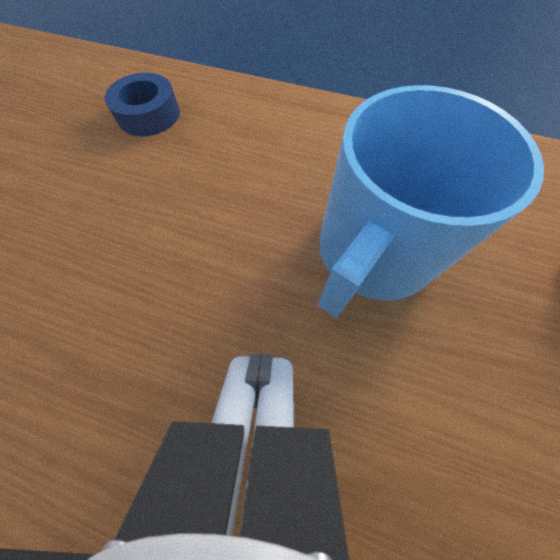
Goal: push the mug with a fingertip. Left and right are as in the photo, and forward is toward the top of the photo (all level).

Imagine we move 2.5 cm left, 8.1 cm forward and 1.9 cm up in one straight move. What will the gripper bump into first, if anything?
Nothing

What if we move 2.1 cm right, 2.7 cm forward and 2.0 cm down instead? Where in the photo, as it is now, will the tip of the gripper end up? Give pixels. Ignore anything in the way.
(302, 321)

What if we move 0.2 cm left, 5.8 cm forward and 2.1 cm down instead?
(263, 273)

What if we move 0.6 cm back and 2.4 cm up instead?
(256, 376)

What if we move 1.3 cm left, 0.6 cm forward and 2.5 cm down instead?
(242, 360)

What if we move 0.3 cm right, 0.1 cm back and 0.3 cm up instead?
(268, 369)

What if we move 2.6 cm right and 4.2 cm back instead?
(323, 474)
